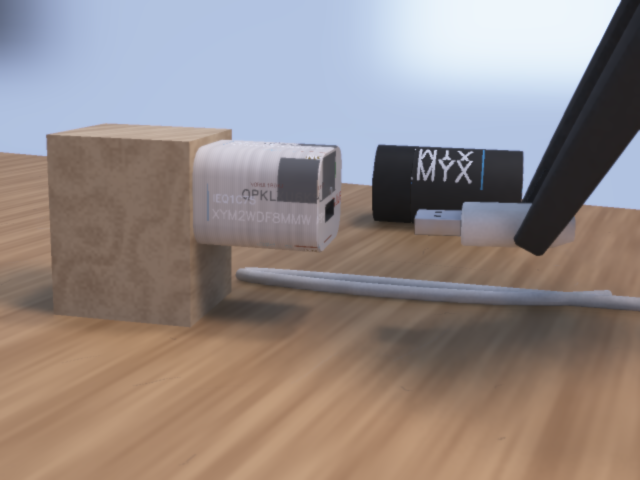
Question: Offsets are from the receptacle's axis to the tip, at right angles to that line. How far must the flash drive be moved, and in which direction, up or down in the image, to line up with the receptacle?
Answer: 2 mm up
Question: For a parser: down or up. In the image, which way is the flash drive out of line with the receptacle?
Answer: down
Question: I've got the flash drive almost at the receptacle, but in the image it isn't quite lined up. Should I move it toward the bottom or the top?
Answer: top
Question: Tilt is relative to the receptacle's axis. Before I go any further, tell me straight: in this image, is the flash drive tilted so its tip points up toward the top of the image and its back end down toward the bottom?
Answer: No
